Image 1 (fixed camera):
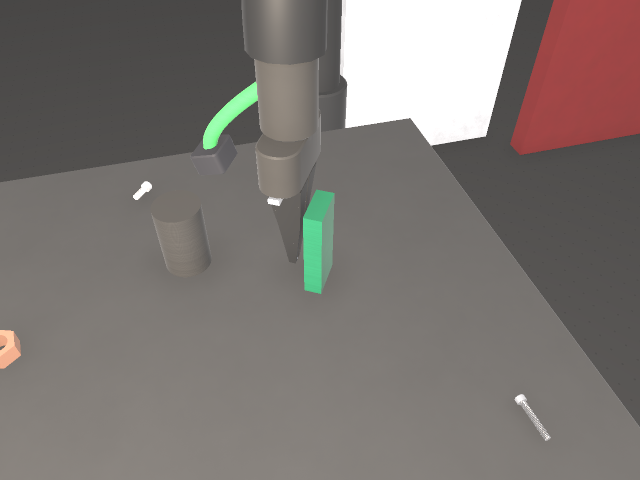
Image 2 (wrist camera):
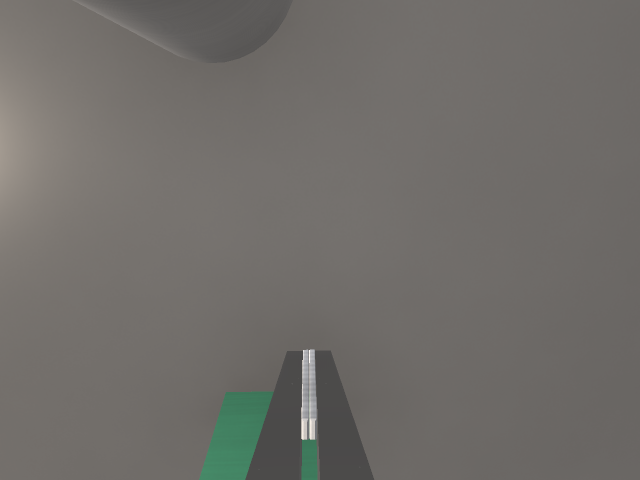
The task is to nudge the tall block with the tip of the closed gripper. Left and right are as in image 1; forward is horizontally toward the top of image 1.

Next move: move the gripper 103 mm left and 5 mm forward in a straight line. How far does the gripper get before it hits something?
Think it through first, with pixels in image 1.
Path of the gripper's tip: (294, 259) to (203, 255)
Height above the table: 10 mm to 10 mm
After 82 mm, a finger hits the cylinder at (197, 211).
Answer: About 82 mm
